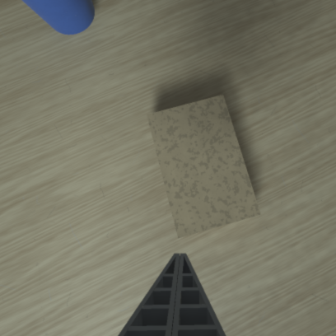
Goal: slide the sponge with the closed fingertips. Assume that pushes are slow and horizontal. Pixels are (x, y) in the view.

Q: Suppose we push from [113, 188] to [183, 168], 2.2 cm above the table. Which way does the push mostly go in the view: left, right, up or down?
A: right

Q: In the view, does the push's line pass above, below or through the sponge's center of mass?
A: Through it

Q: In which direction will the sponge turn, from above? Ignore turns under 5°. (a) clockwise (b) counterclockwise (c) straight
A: c
